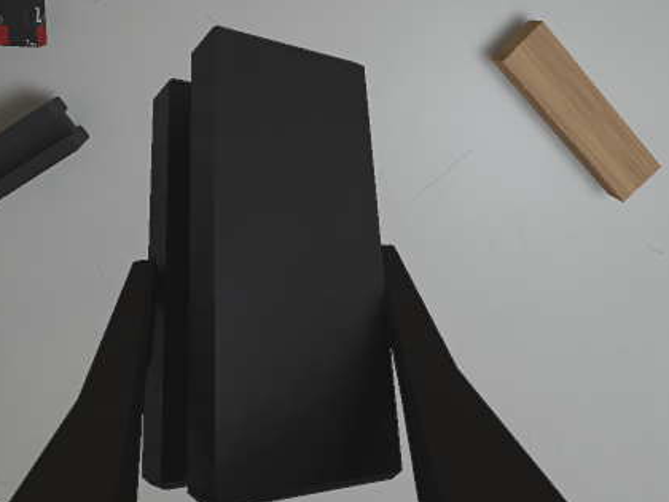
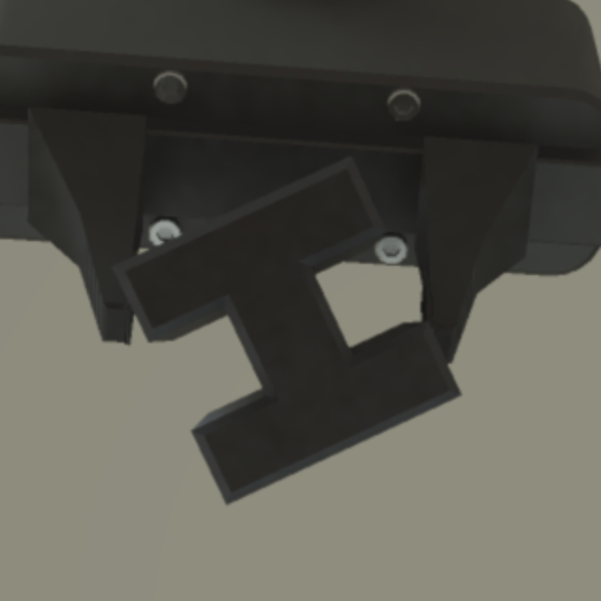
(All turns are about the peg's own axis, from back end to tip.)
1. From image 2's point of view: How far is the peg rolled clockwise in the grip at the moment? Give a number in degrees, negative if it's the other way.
-28
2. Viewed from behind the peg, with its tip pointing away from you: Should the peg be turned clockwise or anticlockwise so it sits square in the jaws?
anticlockwise
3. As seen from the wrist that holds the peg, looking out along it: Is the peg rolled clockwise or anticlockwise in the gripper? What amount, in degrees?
clockwise, 28°
